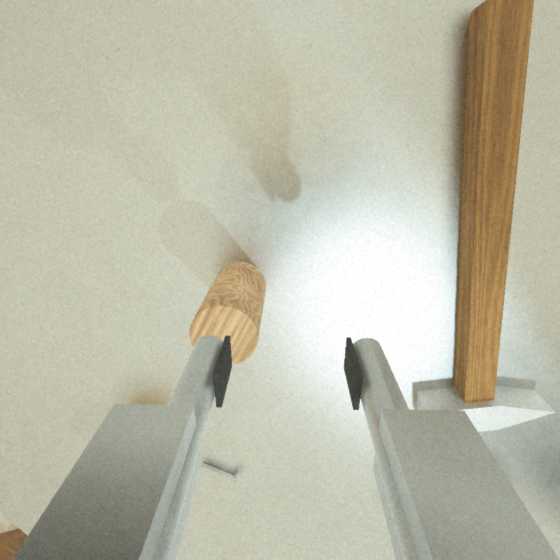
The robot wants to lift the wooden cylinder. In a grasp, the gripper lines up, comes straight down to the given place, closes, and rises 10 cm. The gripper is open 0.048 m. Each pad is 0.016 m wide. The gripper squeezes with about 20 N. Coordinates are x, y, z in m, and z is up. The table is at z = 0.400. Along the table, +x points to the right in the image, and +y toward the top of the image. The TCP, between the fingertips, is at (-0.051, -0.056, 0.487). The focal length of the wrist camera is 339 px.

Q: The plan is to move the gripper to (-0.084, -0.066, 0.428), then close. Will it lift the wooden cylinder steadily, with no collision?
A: Yes.

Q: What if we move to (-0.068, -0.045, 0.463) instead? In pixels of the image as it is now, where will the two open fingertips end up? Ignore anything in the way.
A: (201, 300) and (302, 301)

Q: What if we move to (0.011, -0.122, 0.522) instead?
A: (379, 540) and (501, 543)

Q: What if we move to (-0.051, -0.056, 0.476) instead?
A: (235, 336) and (340, 337)

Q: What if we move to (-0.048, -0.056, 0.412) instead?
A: (254, 281) and (330, 282)

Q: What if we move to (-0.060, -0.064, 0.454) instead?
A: (224, 324) and (316, 326)

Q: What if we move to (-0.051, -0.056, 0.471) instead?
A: (236, 331) and (339, 332)

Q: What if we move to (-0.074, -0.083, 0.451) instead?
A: (203, 352) and (289, 353)

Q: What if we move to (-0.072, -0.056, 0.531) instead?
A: (140, 431) and (295, 434)
